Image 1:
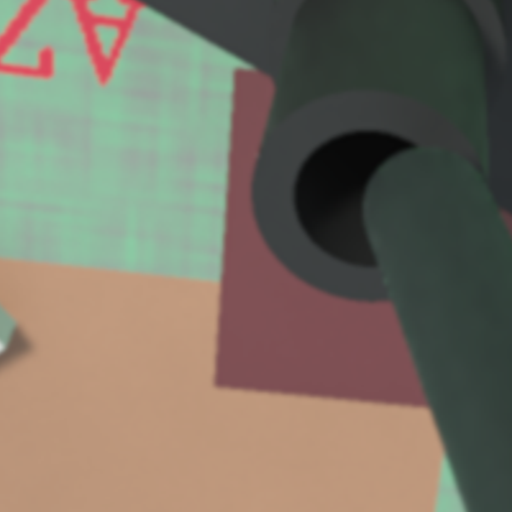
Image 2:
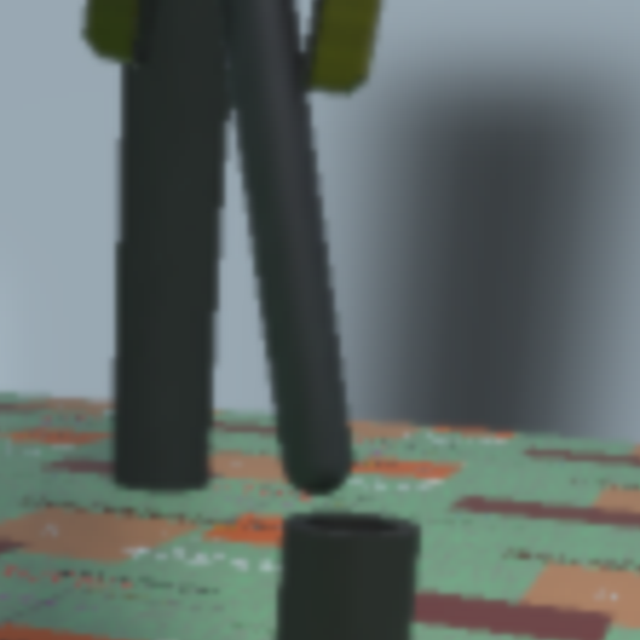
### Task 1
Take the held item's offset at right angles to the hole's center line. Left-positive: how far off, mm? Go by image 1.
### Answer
-3.3 mm

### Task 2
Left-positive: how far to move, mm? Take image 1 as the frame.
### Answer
3.3 mm

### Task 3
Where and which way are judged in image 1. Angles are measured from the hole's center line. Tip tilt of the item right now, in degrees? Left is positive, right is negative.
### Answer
+12°

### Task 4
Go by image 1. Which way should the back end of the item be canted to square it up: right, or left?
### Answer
It should be canted left.

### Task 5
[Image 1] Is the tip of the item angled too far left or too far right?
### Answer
Too far left

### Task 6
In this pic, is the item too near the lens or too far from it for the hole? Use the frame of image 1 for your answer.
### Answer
Too near

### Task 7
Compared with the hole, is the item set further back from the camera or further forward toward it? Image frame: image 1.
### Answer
Further forward

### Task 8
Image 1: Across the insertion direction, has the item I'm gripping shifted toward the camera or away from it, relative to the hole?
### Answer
It has shifted toward the camera.
